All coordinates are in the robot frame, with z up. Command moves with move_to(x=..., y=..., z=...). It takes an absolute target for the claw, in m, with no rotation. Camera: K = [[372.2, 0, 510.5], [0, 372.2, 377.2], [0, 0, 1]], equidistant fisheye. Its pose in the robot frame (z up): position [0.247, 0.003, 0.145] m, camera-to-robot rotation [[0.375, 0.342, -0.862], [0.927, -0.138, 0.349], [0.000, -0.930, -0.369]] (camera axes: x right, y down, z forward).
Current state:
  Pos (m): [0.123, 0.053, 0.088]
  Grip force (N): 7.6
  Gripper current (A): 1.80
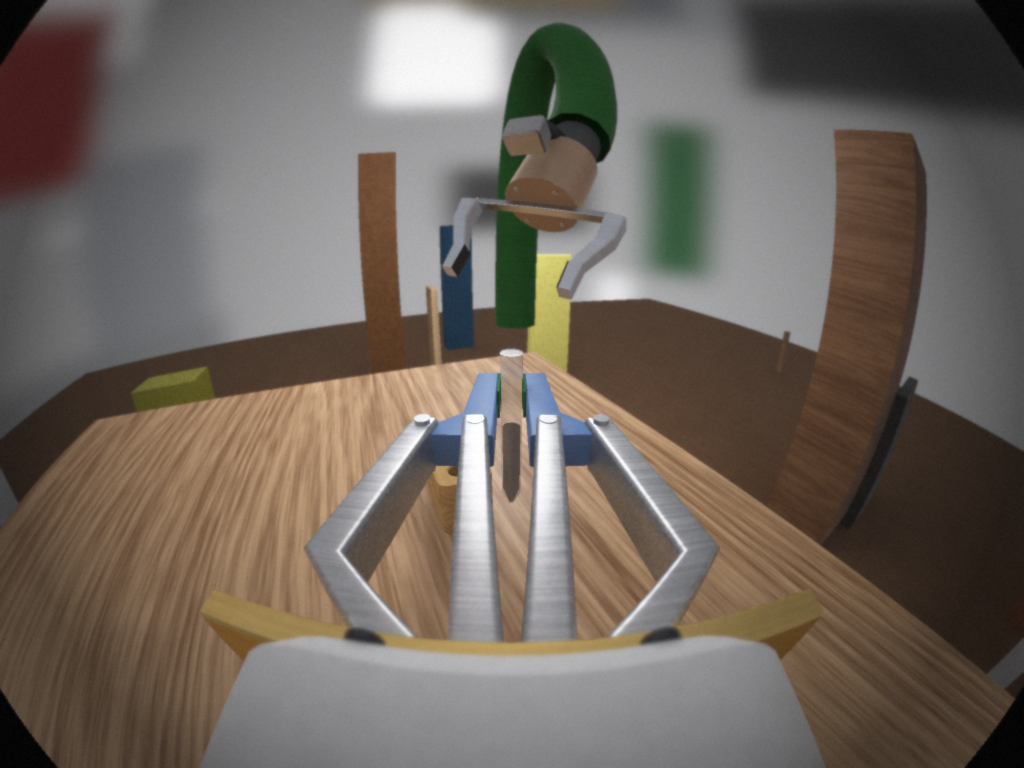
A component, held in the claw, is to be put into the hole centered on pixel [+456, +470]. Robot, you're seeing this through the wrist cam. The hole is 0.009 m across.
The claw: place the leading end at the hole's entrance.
move_to(x=0.090, y=0.037, z=0.088)

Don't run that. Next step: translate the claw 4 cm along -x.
move_to(x=0.083, y=0.053, z=0.088)
